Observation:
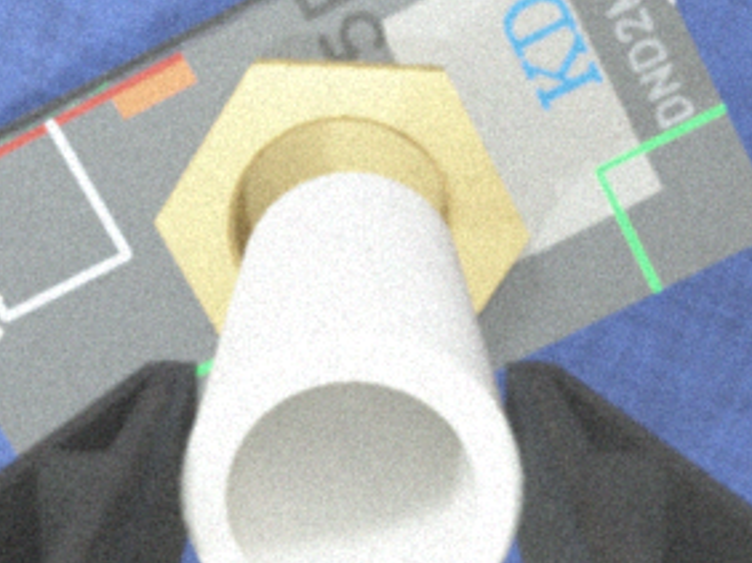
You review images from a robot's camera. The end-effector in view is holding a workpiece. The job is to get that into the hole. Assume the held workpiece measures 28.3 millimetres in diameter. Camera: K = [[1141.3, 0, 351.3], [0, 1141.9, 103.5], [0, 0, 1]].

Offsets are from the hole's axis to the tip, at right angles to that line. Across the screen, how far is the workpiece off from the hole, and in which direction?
1.3 mm to the right
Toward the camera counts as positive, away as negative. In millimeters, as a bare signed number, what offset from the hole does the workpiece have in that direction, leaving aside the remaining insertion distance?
1.0
